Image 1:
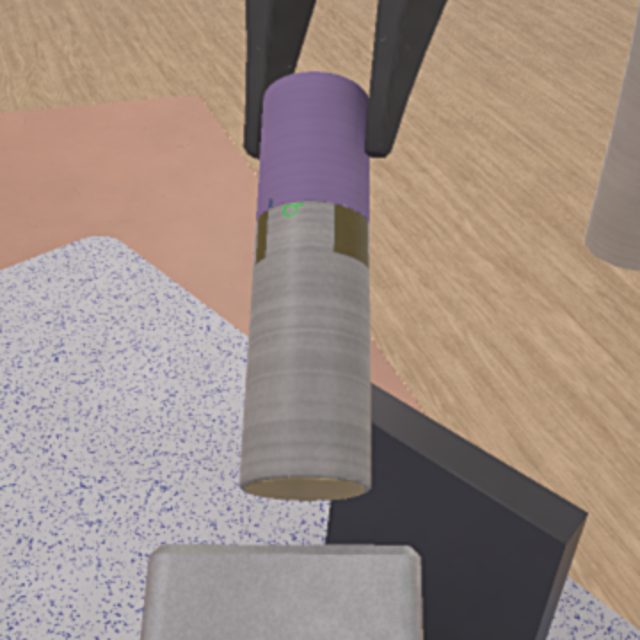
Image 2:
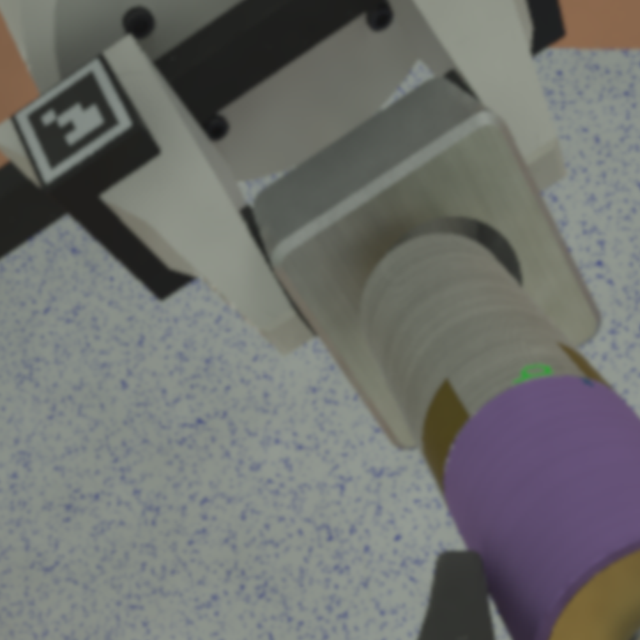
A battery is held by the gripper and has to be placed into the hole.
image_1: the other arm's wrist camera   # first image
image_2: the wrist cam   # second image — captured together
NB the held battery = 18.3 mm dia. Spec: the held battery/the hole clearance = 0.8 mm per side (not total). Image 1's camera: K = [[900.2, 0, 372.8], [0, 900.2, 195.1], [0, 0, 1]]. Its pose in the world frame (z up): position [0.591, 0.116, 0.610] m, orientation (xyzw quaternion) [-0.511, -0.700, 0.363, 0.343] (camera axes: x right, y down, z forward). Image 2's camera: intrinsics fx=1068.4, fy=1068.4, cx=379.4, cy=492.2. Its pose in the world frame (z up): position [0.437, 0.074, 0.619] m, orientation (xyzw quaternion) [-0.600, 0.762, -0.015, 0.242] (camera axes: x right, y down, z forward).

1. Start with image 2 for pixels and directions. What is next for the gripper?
Shift the battery 4.0 mm right and 1.6 mm down in the image. Then slide it straight in.
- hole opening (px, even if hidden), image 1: [283, 559]
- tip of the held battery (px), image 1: [305, 490]
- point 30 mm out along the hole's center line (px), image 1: [291, 349]
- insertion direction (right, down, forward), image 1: [0.01, 0.88, -0.47]
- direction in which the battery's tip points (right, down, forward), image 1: [0.00, 0.88, -0.47]
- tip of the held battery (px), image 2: [434, 307]
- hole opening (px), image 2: [448, 293]
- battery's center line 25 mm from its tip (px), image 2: [493, 395]
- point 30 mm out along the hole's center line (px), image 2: [520, 391]
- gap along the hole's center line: 8.6 mm
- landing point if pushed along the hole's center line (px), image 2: [417, 283]
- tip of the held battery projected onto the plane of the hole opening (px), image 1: [303, 557]
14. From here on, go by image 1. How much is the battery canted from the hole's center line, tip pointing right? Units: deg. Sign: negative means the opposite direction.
0
